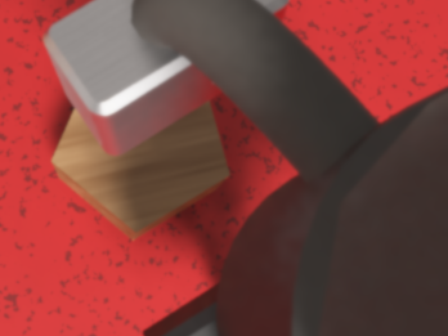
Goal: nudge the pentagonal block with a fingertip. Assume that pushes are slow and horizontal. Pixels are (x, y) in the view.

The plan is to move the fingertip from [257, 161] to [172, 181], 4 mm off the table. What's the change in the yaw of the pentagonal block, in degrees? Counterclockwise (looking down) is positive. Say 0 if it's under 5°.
-28
